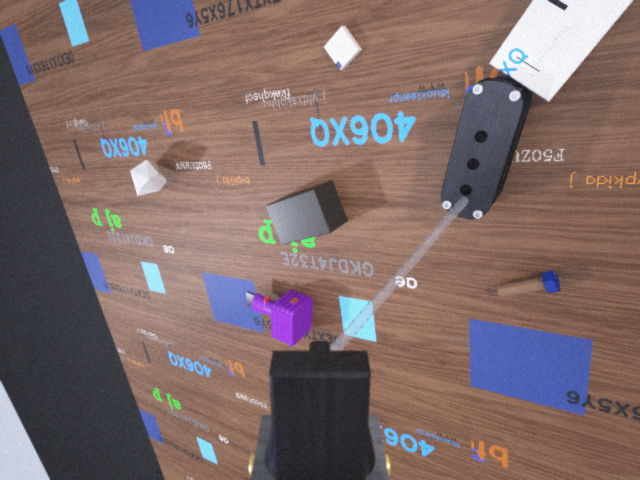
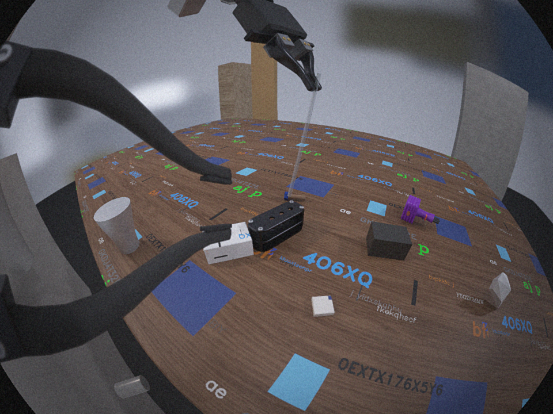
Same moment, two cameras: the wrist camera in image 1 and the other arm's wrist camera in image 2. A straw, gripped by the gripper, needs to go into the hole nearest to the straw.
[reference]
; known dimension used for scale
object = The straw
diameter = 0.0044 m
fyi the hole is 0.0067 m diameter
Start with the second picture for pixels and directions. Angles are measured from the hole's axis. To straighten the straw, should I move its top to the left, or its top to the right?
Top to the left
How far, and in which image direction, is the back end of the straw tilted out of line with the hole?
11° to the right
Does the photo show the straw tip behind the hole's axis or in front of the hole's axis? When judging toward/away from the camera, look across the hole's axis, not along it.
behind
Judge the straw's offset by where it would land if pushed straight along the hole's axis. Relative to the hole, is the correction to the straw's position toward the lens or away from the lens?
Toward the lens
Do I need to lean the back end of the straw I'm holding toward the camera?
Yes.
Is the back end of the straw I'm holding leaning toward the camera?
No.
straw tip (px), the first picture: (464, 200)
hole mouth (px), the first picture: (465, 190)
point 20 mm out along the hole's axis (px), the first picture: (456, 200)
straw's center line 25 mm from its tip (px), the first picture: (445, 222)
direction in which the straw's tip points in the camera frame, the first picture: [0.60, -0.51, 0.62]
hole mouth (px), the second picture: (290, 208)
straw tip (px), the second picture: (289, 196)
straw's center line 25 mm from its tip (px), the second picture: (293, 177)
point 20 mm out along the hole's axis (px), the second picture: (291, 194)
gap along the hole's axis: 16.5 mm
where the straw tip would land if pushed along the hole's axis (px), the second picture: (288, 207)
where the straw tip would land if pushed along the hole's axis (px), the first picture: (472, 192)
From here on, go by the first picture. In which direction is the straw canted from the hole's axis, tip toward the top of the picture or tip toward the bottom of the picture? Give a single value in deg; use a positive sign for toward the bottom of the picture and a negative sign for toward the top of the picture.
-11
